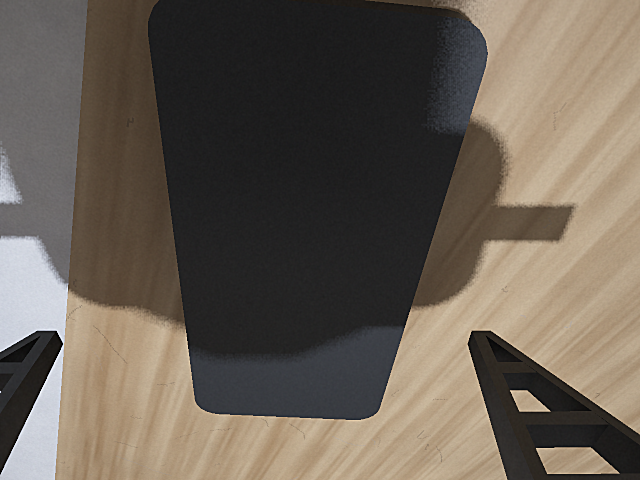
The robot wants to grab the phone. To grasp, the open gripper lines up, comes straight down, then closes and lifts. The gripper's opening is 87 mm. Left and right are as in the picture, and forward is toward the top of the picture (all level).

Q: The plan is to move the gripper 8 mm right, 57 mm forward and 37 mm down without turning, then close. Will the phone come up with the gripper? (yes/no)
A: no

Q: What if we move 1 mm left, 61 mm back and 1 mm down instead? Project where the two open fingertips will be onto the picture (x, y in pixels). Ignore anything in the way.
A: [128, 471] and [422, 470]
